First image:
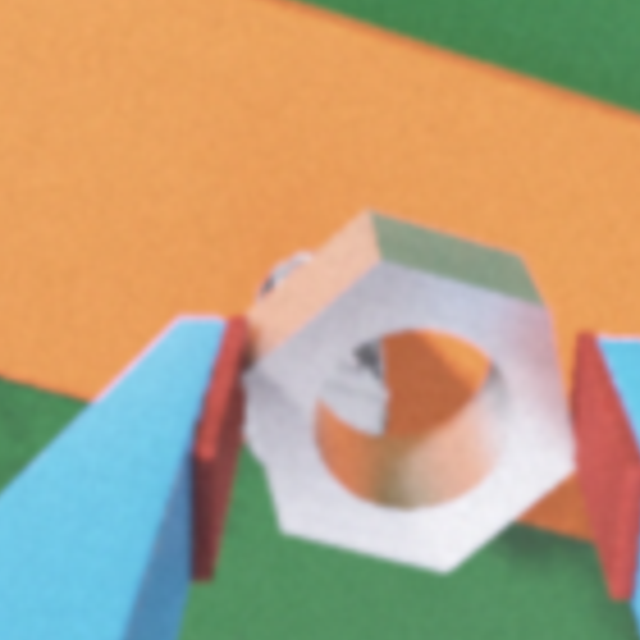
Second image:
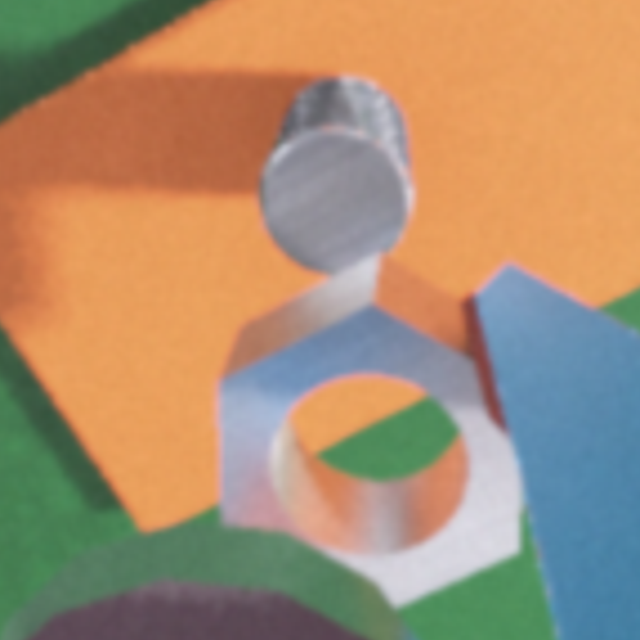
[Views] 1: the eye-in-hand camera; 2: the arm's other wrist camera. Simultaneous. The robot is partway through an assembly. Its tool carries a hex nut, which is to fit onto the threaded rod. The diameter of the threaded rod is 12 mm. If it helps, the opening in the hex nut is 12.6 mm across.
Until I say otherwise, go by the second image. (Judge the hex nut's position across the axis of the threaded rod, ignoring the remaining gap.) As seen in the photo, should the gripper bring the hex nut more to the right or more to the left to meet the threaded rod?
It should bring it more to the left.
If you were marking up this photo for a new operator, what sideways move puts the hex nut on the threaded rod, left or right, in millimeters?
Left, 4 mm
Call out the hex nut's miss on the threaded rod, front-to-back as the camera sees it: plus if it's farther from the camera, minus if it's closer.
+11 mm
